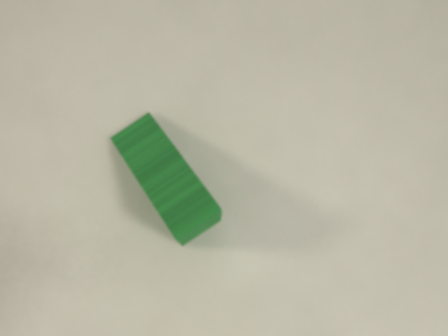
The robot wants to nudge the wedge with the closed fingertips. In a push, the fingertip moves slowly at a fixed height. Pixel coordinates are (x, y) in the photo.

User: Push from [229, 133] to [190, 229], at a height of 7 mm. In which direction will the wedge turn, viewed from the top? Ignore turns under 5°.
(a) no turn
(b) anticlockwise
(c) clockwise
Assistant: c
